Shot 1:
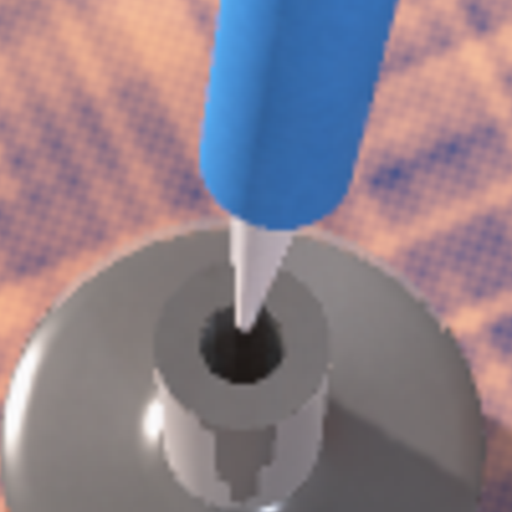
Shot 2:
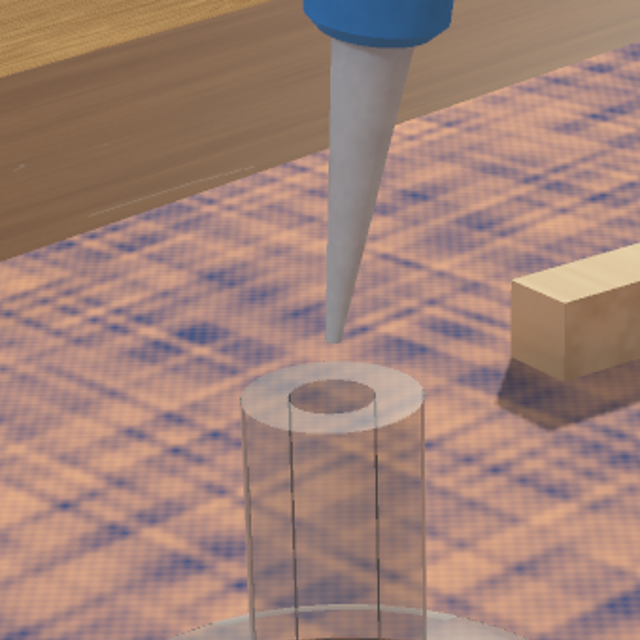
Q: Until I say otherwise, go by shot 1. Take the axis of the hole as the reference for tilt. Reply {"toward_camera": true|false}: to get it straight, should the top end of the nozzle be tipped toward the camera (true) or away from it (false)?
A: {"toward_camera": true}

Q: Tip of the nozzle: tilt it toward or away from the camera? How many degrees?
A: Away, 7°

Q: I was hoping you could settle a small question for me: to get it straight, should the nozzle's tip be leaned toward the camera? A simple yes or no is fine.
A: No

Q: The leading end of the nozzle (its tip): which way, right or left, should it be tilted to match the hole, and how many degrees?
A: Right, 5°

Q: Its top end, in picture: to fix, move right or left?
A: left
